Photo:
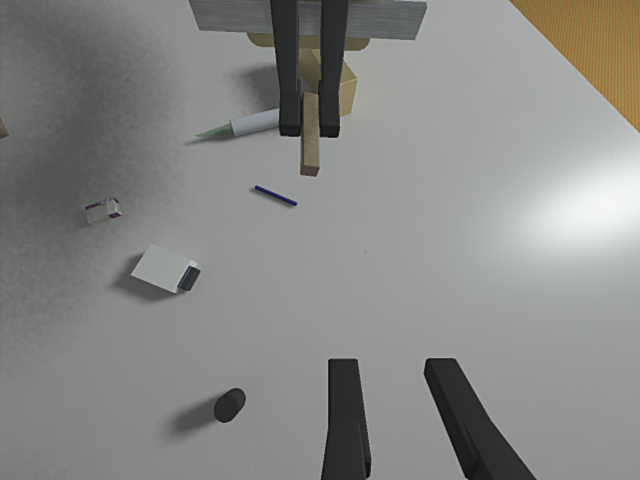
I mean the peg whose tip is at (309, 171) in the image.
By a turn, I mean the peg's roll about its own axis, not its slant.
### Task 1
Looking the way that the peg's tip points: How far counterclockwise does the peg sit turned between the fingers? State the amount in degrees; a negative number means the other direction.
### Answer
9.8
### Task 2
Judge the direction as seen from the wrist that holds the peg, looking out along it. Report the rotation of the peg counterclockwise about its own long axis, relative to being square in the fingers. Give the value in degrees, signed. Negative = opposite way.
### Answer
9.8
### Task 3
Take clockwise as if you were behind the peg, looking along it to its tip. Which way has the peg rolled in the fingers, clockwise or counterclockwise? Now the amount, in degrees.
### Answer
9.8° counterclockwise
